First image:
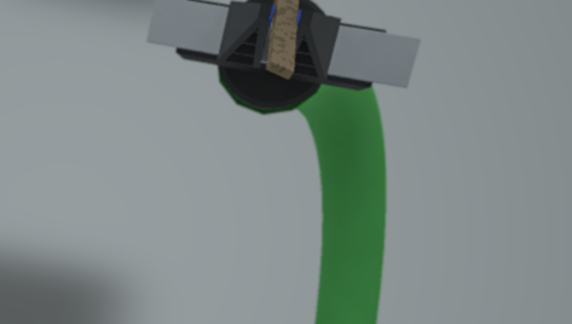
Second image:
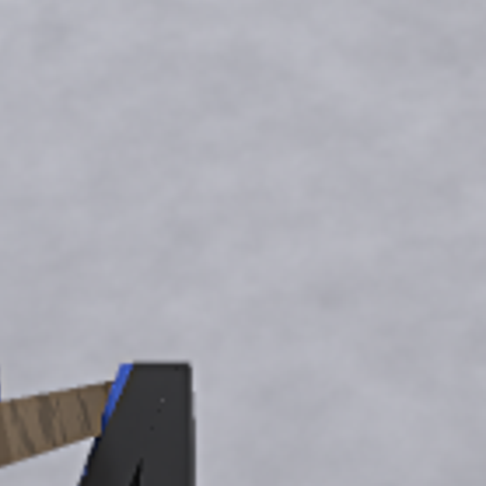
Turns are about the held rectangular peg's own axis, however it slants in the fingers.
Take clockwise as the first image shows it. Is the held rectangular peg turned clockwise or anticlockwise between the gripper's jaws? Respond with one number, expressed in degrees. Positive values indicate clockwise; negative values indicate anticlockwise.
18
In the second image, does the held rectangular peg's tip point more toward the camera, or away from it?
Away
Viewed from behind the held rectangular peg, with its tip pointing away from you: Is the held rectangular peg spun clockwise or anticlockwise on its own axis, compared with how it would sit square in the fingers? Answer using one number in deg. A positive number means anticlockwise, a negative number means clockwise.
18
